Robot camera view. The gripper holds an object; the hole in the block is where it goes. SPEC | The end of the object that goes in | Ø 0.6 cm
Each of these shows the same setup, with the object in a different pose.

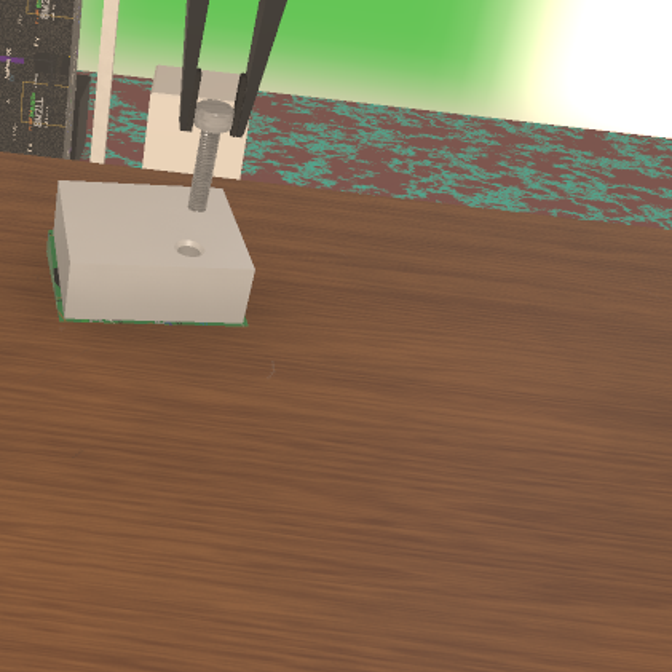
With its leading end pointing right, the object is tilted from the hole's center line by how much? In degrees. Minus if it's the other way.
0.0
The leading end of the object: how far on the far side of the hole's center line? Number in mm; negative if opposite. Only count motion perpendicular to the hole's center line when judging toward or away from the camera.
0.0

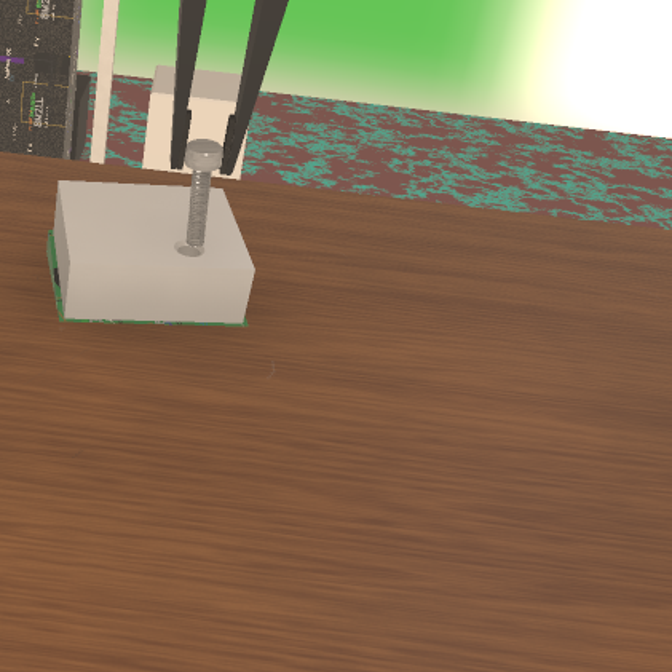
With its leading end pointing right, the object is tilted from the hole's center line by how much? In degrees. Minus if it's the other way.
4.3
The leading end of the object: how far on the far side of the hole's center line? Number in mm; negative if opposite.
3.5

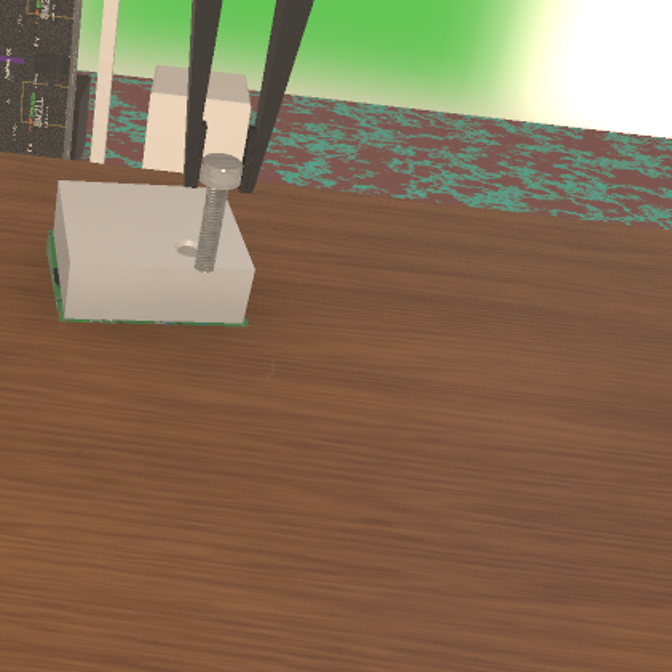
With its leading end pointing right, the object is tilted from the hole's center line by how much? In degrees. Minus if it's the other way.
1.1
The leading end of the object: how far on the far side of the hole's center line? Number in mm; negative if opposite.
-28.8

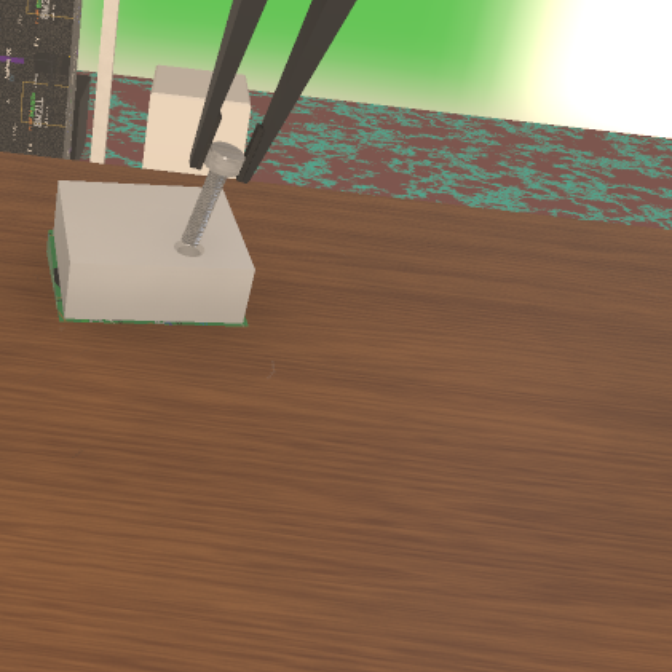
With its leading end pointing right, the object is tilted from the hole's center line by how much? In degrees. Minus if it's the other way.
-10.8
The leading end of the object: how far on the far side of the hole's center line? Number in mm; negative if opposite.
1.9

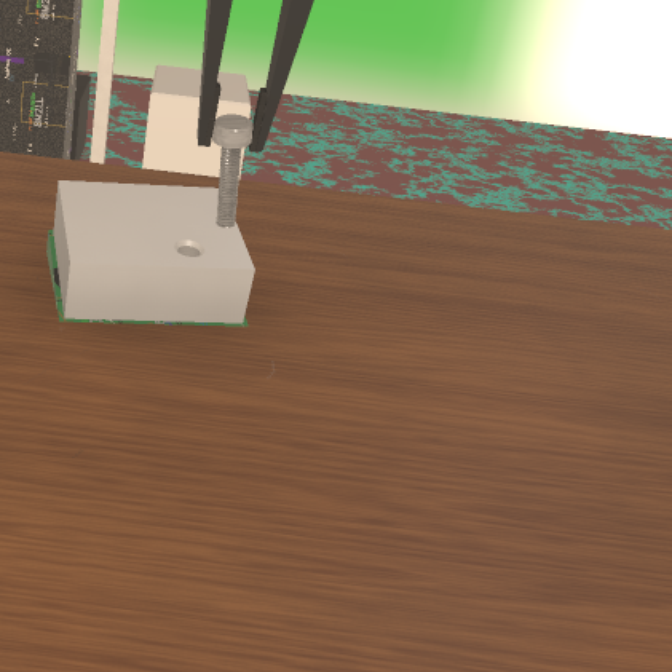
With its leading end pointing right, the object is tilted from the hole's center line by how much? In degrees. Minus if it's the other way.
6.3
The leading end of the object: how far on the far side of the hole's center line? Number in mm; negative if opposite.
-3.7

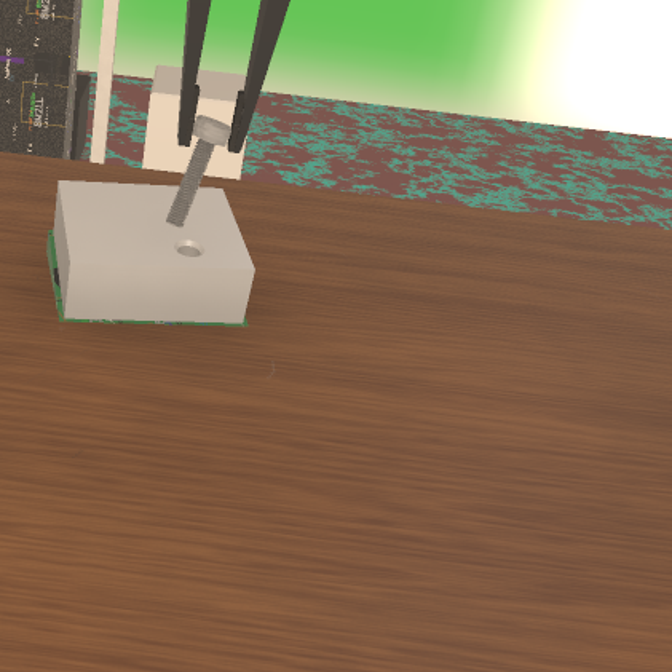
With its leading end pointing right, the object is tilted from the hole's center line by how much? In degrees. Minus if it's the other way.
-11.7
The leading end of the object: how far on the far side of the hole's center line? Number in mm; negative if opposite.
-1.6
